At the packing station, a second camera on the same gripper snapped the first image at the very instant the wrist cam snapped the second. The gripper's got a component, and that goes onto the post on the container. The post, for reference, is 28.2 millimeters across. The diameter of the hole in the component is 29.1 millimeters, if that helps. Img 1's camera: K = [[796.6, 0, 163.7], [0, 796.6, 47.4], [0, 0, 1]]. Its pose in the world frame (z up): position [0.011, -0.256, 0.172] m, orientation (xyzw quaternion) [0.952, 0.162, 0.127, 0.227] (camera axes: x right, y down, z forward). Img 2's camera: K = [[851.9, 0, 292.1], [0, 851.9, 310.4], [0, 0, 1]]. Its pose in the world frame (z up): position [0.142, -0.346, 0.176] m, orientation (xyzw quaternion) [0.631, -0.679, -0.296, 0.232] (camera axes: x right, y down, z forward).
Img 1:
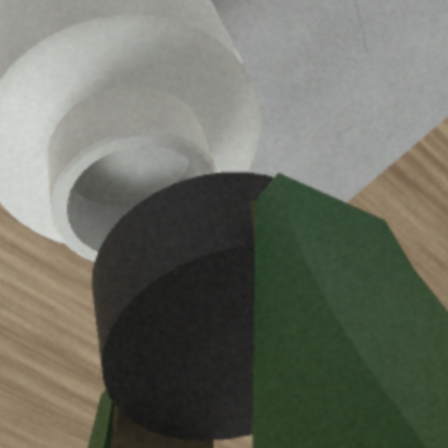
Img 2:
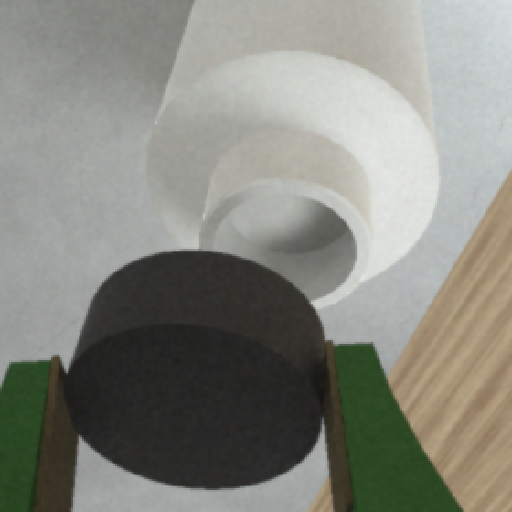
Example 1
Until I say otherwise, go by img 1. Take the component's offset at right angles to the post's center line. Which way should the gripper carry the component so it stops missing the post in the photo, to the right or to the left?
It should carry it to the left.
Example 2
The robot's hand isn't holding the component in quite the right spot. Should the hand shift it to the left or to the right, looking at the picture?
It should shift it to the left.
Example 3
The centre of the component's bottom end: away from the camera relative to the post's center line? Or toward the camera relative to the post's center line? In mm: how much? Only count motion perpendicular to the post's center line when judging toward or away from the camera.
5.4 mm toward
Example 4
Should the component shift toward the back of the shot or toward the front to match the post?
Toward the back
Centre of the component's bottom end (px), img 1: (214, 269)
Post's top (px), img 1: (137, 204)
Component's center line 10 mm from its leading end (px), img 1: (232, 327)
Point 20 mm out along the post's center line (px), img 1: (157, 295)
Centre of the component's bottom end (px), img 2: (206, 339)
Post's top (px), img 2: (285, 252)
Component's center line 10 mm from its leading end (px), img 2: (196, 394)
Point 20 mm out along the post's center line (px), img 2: (276, 341)
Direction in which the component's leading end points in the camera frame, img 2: [0.06, -0.69, 0.72]
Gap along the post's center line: 23.4 mm
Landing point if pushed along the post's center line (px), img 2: (225, 234)
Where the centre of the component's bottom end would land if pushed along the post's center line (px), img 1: (181, 165)
